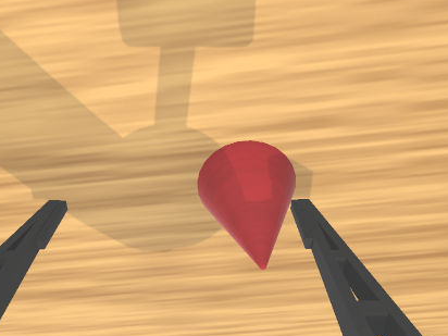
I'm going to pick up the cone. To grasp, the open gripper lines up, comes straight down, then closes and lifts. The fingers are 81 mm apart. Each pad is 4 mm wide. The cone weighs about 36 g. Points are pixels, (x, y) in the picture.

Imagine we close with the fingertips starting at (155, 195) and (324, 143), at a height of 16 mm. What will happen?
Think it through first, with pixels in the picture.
Way in: clear.
The fingers overlap it by 3 mm from their tips.
They only catch its edge, so the first finger pushes it aside.
Answer: A finger catches its edge, and pushes it aside.
